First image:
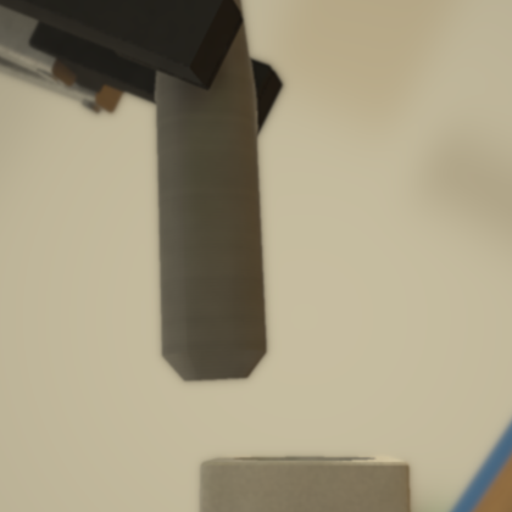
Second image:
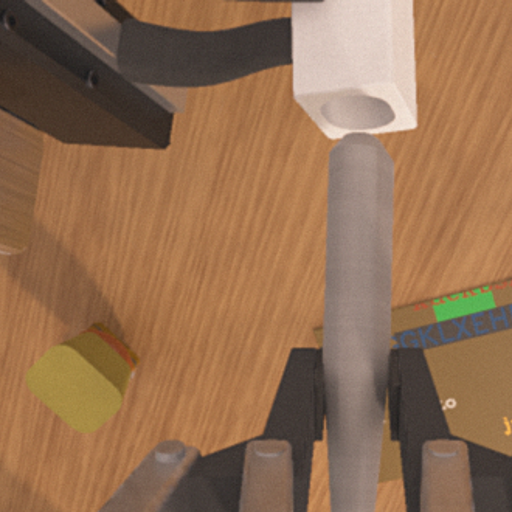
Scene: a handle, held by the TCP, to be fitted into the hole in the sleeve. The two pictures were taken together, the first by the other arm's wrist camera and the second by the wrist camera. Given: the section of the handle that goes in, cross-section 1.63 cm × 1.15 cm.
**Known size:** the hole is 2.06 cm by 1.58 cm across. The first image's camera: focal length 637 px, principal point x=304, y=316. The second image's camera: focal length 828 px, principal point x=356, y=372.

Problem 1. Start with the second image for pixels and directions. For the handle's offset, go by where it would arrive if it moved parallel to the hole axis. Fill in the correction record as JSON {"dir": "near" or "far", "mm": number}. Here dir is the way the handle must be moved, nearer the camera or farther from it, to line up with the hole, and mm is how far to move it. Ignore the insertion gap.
{"dir": "far", "mm": 14}
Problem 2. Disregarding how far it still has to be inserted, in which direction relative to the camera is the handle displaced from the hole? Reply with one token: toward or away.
toward
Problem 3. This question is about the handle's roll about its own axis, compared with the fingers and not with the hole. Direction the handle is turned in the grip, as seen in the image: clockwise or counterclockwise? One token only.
counterclockwise
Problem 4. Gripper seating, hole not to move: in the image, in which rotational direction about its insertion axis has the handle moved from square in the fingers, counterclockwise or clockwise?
Counterclockwise
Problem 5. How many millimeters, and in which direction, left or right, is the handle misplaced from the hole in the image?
1 mm, right
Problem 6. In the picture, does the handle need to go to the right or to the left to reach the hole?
It needs to go to the left.
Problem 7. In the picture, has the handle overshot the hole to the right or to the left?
It has overshot to the right.
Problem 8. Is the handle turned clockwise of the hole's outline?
No.
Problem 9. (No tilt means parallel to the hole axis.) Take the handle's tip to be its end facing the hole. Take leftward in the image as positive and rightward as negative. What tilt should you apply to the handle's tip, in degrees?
3°
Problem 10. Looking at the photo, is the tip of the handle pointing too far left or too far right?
It's pointing too far right.
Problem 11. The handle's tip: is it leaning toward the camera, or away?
away
